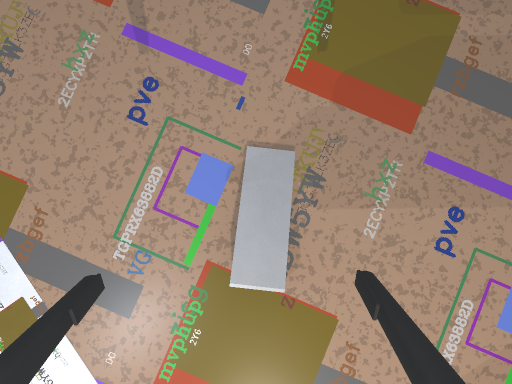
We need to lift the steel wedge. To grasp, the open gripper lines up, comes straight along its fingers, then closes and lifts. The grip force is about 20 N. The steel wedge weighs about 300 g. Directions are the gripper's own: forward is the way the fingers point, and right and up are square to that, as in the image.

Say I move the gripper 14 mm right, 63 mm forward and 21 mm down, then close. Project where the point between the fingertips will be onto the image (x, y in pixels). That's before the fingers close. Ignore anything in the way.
[260, 236]

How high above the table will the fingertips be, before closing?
13 mm

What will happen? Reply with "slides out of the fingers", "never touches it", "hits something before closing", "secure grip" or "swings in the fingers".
secure grip

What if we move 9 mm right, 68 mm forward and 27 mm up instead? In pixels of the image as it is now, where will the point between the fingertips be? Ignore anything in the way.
[251, 163]

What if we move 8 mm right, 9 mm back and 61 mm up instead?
[245, 116]

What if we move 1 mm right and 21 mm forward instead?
[235, 247]

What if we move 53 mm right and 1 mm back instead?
[367, 279]

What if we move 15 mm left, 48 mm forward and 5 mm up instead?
[210, 211]

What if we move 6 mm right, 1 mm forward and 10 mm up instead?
[244, 256]

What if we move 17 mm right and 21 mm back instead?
[278, 326]

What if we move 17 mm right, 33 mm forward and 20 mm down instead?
[268, 264]
